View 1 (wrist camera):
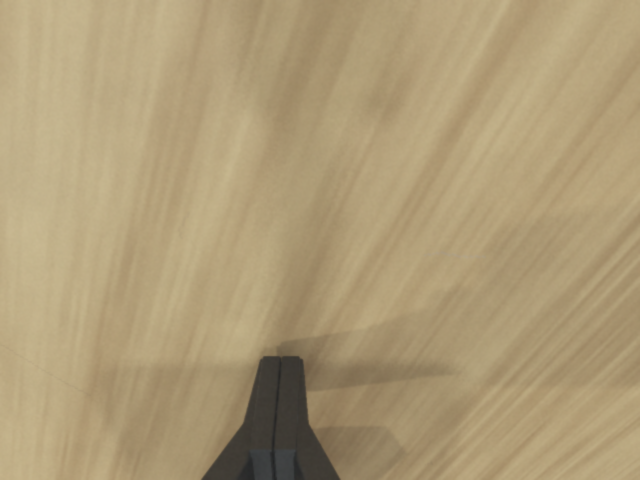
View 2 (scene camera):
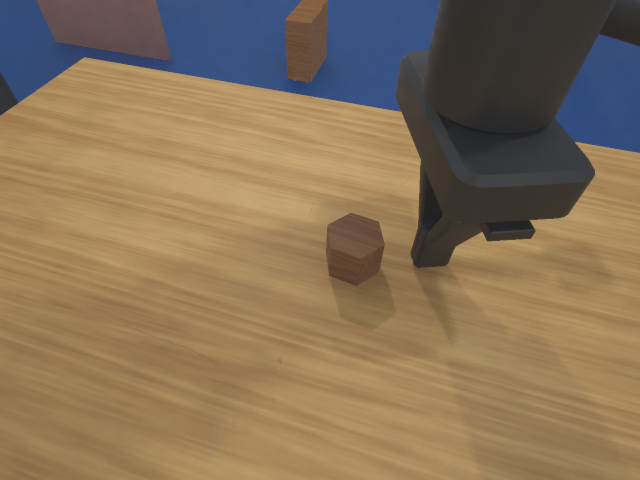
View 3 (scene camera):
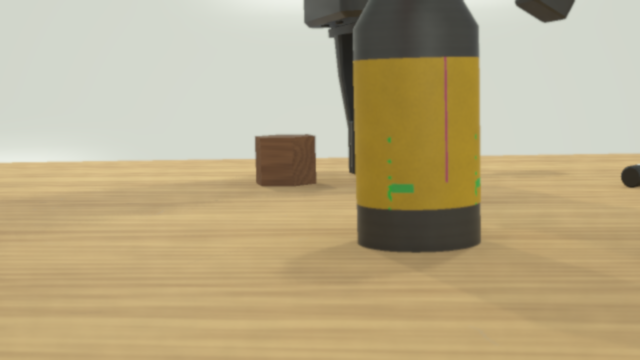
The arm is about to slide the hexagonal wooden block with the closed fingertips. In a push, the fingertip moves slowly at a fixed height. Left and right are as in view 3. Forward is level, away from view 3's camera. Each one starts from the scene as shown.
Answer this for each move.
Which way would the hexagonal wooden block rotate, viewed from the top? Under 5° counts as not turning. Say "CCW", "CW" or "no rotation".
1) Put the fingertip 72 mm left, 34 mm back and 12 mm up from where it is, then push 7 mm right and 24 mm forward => CW
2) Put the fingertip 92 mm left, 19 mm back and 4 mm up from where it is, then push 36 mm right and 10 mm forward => no rotation
